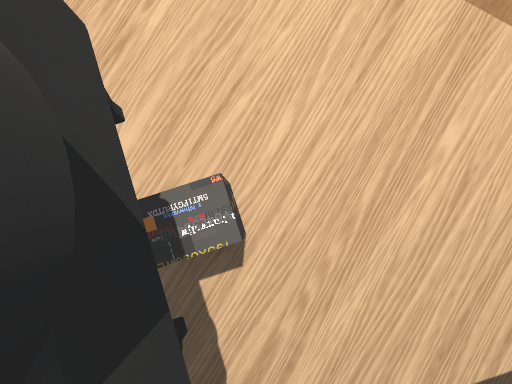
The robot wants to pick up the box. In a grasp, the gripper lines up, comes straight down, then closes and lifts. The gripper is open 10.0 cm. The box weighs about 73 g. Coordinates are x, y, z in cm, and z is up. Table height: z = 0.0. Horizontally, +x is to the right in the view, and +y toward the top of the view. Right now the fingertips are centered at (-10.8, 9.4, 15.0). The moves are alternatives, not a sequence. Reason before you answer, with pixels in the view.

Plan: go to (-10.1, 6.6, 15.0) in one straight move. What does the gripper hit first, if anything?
Path of the gripper's tip: (142, 219) to (155, 276)
Height above the table: 15.0 cm to 15.0 cm
Nothing is in the way.
Answer: Nothing

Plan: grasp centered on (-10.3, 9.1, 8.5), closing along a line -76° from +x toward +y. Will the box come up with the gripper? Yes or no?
Open fingertips: (171, 156) and (202, 291)
Their height above the table: 8.5 cm
Way in: clear.
Between the pads: nothing. They close 1.0 cm short of it.
Answer: No
